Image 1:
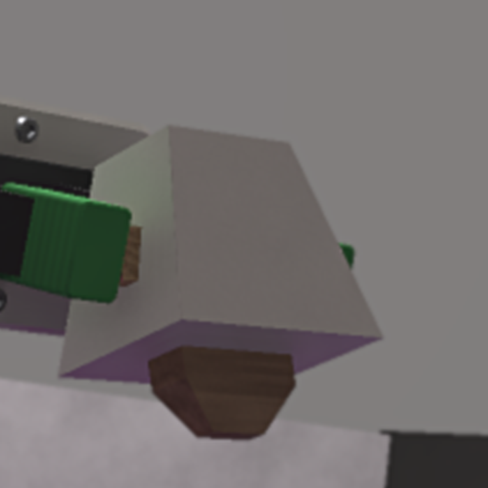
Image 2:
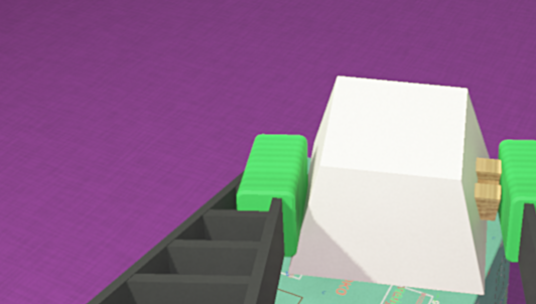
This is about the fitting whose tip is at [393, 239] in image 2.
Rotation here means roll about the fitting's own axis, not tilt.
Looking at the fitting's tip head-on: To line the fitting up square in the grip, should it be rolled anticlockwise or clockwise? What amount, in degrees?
5° clockwise
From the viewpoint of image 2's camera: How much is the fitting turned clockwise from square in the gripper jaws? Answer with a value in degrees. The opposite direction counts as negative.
5
